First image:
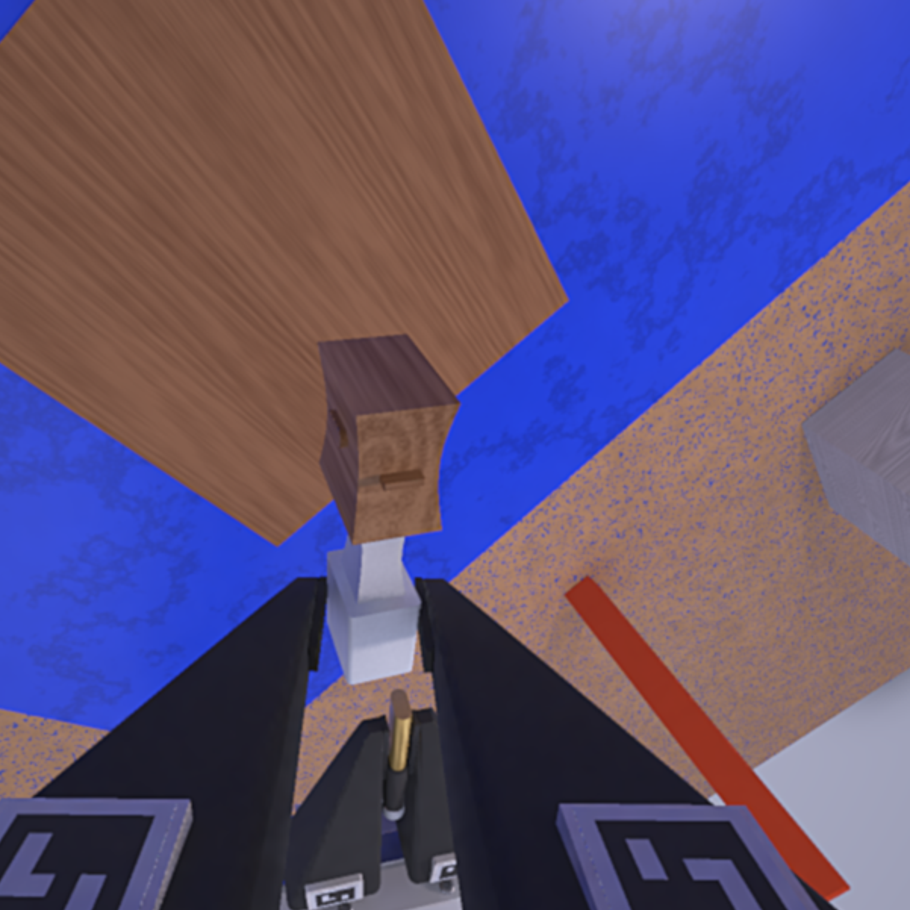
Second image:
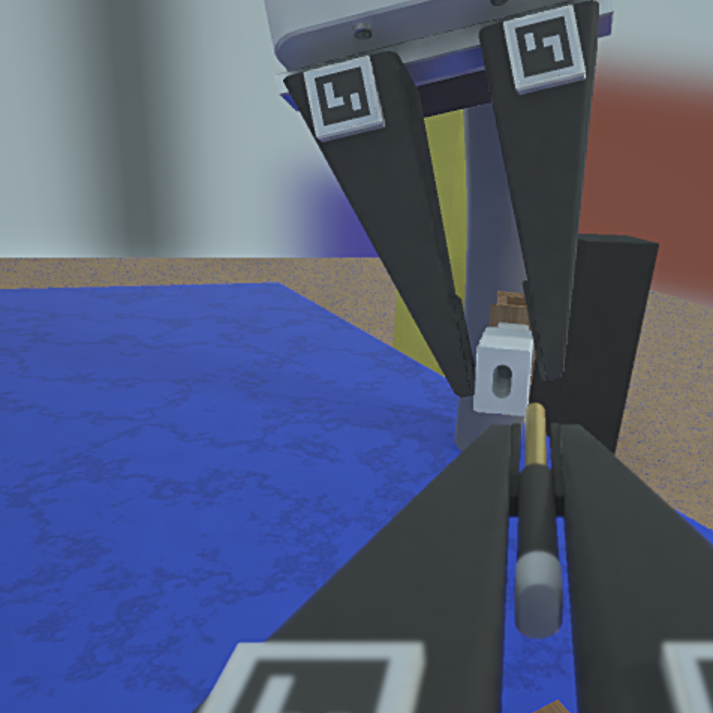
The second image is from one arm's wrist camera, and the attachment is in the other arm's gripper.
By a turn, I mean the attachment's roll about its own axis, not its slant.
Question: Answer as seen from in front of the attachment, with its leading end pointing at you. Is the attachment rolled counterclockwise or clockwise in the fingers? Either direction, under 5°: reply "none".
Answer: Clockwise

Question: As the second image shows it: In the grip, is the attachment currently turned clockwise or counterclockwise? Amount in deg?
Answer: Clockwise, 17°

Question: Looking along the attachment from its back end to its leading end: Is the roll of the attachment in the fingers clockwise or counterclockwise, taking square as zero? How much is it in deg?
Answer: Counterclockwise, 17°

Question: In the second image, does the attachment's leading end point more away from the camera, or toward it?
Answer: Toward

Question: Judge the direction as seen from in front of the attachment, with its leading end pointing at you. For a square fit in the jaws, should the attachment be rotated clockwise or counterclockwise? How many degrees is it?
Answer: Counterclockwise, 17°
